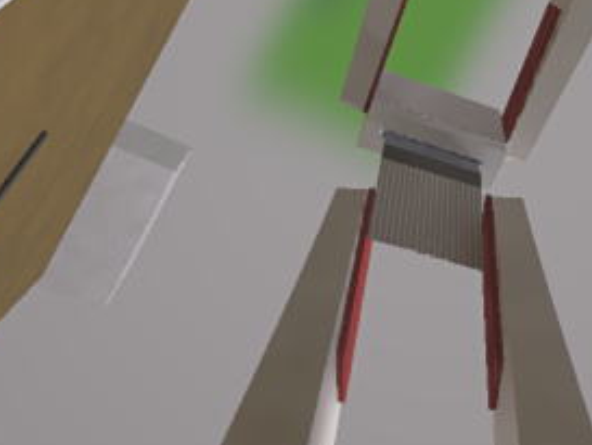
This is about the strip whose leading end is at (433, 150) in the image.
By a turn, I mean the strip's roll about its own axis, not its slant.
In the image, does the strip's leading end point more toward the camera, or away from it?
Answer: Away
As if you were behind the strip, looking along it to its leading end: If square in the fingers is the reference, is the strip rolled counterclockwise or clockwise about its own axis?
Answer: Clockwise
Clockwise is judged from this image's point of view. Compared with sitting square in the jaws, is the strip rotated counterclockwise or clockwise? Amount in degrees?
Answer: 16.9° clockwise
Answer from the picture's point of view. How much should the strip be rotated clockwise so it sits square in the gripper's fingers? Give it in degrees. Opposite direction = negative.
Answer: -16.9
